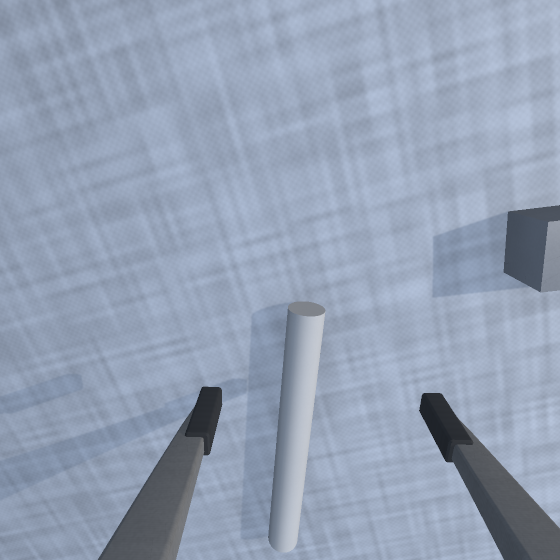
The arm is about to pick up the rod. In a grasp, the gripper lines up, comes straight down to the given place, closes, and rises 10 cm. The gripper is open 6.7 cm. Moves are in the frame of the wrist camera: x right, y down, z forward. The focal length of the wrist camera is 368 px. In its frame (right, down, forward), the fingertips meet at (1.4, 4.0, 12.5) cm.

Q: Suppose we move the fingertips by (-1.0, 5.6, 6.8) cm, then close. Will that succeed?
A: Yes.

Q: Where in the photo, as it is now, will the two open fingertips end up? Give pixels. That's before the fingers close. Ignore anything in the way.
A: (223, 461) and (350, 465)

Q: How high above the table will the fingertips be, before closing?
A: 0.6 cm

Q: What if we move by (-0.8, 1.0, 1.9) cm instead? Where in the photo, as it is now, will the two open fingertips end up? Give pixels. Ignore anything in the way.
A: (208, 406) and (379, 411)

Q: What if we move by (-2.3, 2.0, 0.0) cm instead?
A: (154, 454) and (352, 460)
